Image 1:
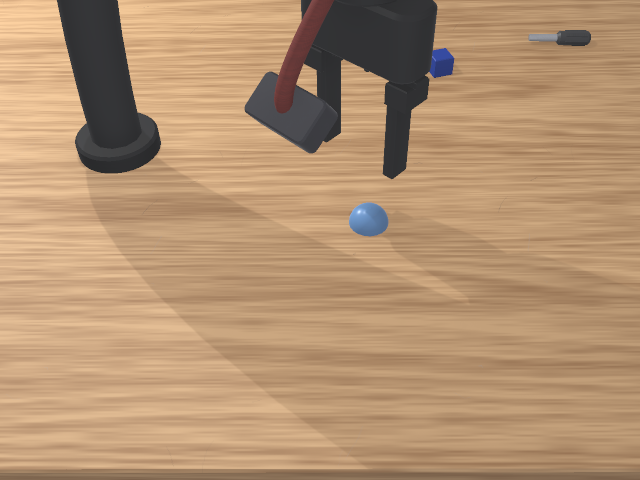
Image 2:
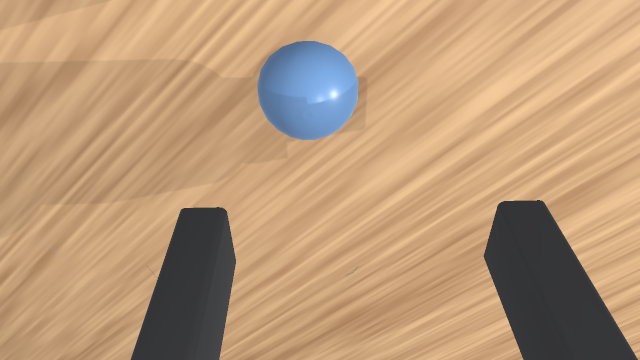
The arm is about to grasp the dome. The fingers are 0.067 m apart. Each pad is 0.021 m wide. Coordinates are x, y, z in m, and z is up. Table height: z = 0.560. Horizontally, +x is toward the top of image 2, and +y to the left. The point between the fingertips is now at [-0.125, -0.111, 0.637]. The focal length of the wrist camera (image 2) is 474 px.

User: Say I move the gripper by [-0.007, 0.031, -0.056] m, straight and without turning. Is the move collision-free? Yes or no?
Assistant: Yes

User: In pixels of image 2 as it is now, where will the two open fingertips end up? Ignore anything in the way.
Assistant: [170, 141] and [354, 136]

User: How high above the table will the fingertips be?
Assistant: 0.021 m

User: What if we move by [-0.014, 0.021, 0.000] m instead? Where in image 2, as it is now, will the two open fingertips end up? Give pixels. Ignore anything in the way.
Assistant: [163, 269] and [403, 263]

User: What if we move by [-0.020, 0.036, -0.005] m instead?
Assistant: [122, 271] and [348, 266]

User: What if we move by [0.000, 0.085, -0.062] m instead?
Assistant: [22, 115] and [205, 111]

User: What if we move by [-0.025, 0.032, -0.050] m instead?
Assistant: [172, 189] and [349, 185]
